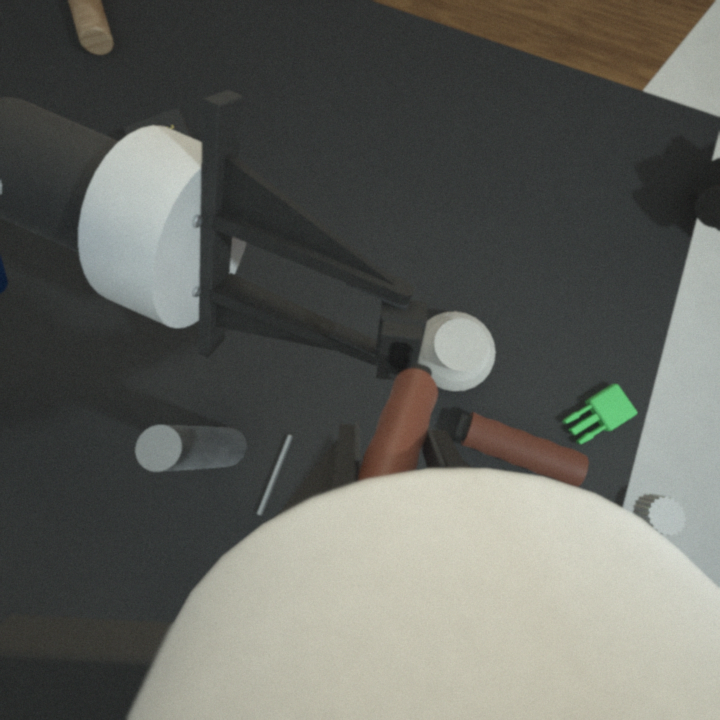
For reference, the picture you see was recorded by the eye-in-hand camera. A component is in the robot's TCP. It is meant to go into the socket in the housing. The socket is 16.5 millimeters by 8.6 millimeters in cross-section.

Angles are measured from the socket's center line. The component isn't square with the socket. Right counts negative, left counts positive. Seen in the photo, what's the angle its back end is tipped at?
12°

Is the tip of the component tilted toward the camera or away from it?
away

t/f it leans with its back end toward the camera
true

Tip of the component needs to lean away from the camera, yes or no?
No

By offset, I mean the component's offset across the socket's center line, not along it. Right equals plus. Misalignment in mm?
8 mm

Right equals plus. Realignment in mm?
-8 mm
